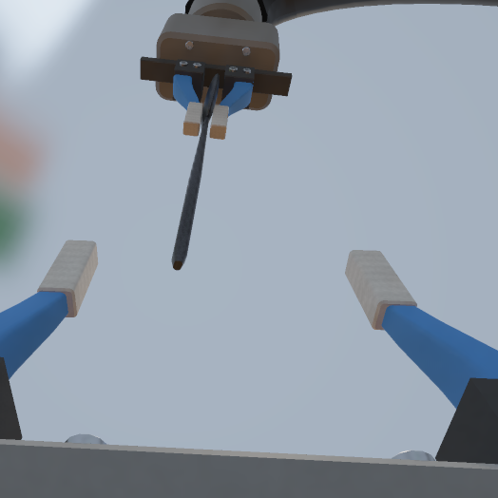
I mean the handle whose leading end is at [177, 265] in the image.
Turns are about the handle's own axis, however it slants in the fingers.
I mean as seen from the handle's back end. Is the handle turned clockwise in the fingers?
No

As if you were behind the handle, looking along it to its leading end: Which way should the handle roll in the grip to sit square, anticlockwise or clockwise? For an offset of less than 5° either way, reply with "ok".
Clockwise

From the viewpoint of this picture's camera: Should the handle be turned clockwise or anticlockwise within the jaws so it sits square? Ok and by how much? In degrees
Anticlockwise, 10°
